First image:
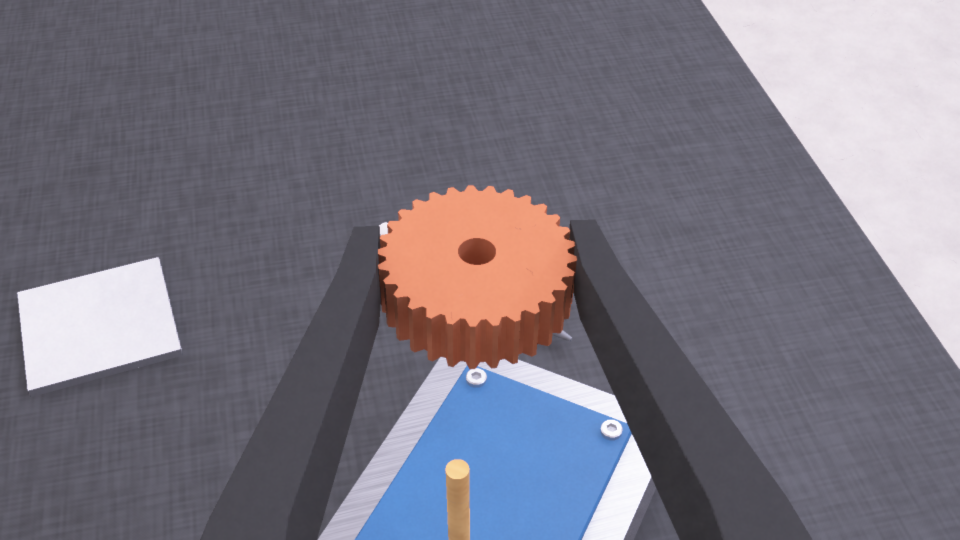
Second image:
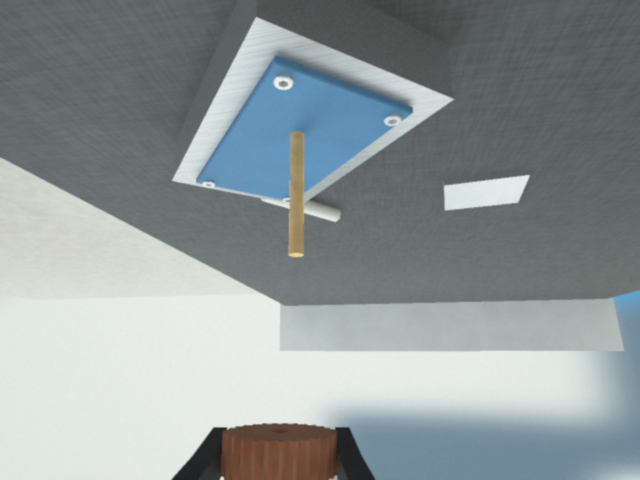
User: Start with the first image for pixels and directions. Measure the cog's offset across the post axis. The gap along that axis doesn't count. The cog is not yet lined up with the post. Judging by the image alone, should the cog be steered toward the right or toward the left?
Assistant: Toward the left

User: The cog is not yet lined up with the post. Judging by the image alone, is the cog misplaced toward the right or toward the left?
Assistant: Toward the right

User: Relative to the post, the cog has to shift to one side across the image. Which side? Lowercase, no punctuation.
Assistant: left
